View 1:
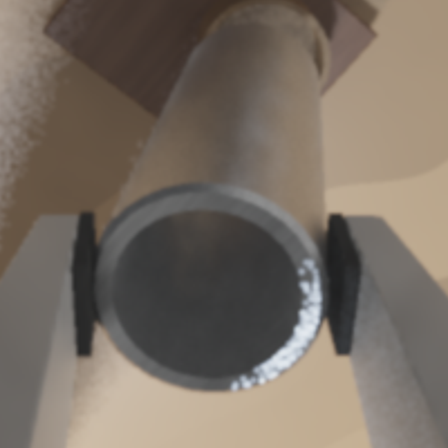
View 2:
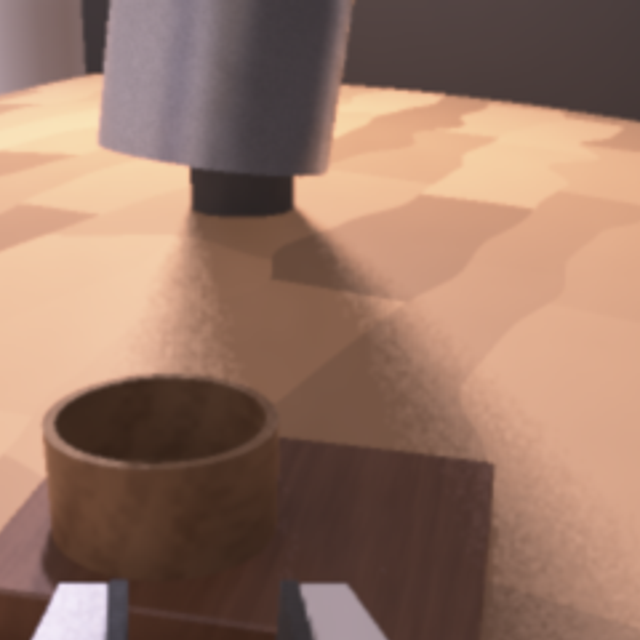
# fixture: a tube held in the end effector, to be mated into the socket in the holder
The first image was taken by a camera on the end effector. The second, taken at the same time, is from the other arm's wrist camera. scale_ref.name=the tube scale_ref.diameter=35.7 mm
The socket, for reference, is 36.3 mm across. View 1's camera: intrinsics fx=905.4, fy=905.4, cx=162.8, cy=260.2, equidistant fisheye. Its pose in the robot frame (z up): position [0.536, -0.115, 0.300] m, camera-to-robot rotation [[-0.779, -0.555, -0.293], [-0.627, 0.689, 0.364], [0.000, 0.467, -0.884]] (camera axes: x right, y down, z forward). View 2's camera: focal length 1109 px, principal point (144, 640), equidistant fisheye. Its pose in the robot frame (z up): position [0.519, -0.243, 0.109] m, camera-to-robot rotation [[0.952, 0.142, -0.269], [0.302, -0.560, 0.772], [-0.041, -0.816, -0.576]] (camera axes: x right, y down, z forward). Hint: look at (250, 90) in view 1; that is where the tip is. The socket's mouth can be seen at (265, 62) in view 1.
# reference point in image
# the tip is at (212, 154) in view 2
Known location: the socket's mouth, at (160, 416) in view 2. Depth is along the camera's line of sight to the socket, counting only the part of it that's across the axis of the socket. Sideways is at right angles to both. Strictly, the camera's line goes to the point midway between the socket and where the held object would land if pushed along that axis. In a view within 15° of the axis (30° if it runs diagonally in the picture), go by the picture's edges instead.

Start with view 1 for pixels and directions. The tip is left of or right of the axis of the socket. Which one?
left
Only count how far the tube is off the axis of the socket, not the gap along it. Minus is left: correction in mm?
6.4 mm
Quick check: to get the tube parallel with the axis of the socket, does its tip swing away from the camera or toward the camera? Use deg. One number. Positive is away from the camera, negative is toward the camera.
-3.7
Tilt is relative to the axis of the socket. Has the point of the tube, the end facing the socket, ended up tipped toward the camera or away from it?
Away from it
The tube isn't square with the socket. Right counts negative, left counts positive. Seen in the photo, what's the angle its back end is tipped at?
7.7°
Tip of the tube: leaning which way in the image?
Right
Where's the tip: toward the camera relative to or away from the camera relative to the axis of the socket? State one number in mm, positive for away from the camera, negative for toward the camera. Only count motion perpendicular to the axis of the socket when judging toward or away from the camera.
-7.3
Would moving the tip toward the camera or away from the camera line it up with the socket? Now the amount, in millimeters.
away, 7.3 mm
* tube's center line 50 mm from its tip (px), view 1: (236, 158)
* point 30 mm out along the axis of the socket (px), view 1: (276, 90)
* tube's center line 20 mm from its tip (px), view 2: (228, 28)
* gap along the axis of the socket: 45.3 mm
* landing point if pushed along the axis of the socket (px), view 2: (217, 417)
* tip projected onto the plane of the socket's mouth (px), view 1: (237, 47)
